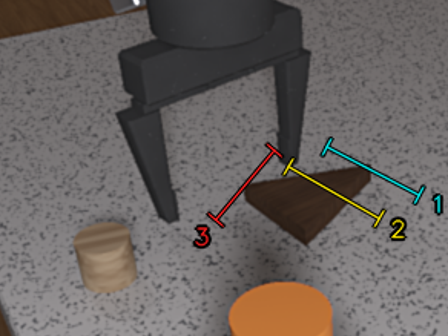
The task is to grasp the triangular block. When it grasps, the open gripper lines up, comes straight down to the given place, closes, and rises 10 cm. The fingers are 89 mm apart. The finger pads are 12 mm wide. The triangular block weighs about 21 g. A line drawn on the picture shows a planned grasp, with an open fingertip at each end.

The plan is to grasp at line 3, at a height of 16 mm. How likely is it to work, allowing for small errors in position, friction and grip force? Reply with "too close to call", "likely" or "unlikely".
unlikely
